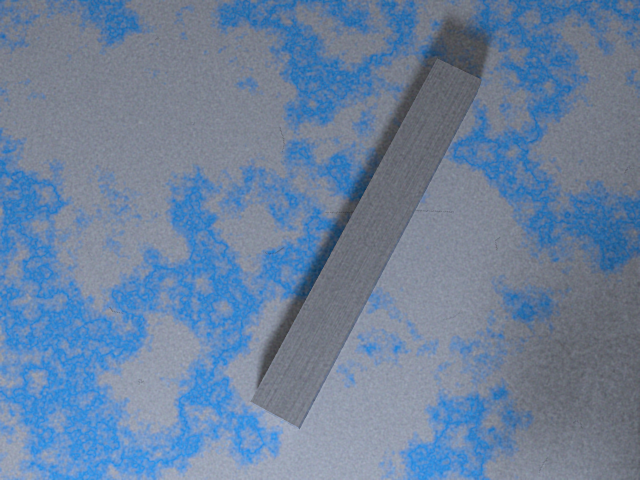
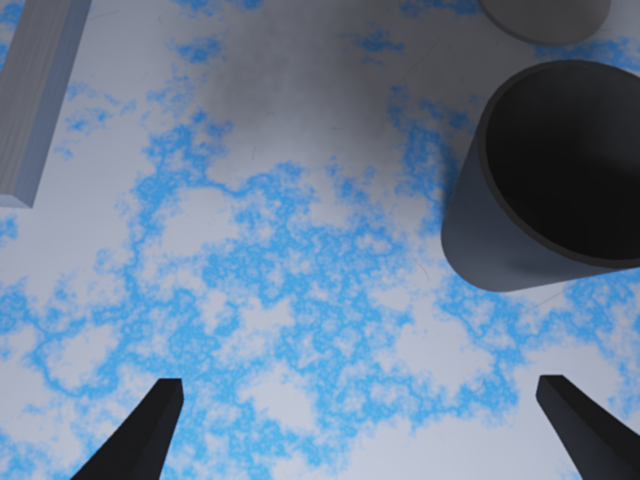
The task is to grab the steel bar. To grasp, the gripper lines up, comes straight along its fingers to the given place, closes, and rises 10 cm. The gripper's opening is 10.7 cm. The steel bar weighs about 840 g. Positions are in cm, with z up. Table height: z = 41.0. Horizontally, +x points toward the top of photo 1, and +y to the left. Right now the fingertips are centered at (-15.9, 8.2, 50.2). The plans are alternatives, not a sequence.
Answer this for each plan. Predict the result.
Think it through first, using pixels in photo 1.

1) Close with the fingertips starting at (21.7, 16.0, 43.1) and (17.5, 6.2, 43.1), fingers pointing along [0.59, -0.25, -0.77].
Open fingertips: (365, 29) and (547, 98)
Their height above the table: 2.1 cm
Way in: clear.
The fingers overlap it by 0.1 cm from their tips.
They meet a corner or a slope.
That's too steep for friction to hold.
Answer: It slips out as the fingers close.

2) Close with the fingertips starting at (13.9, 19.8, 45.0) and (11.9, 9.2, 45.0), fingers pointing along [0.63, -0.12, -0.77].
Open fingertips: (295, 150) and (501, 185)
Their height above the table: 4.0 cm
Way in: clear.
Between the pads: nothing. They close 2.4 cm short of it.
Answer: The fingers miss it, and close on air.

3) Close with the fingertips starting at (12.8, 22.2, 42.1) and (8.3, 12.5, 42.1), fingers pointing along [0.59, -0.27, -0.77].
Open fingertips: (252, 189) and (434, 268)
Their height above the table: 1.1 cm
Way in: clear.
The fingers overlap it by 1.4 cm from their tips.
Width at the pads: 2.7 cm
Once gripped, the pads press on it head-on.
Weight: about 840 g
Center of mass: (370, 238)
The pads can hold that.
Answer: It's held firmly, and lifts cleanly.

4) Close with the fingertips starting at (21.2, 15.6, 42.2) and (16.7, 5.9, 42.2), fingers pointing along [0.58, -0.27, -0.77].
Open fingertips: (373, 44) and (550, 118)
Their height above the table: 1.2 cm
Way in: clear.
The fingers overlap it by 1.3 cm from their tips.
Width at the pads: 2.8 cm
Once gripped, the pads press on it head-on.
Weight: about 840 g
Center of mass: (370, 238)
That's more twist than the pads can resist.
Answer: It swings in the fingers, since they grip too far from its center of mass.

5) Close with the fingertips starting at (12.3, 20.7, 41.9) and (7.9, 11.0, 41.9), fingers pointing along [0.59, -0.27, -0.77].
Open fingertips: (280, 198) and (462, 277)
Their height above the table: 0.9 cm
Way in: clear.
The fingers overlap it by 1.7 cm from their tips.
Width at the pads: 2.8 cm
Once gripped, the pads press on it about 5° from head-on.
Weight: about 840 g
Center of mass: (370, 238)
The pads can hold that.
Answer: It's held firmly, and lifts cleanly.

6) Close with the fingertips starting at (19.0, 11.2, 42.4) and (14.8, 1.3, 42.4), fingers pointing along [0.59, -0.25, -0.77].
Open fingertips: (452, 78) and (637, 149)
Their height above the table: 1.4 cm
Way in: a finger hits the steel bar at (439, 86).
Answer: A finger hits the steel bar on the way in.
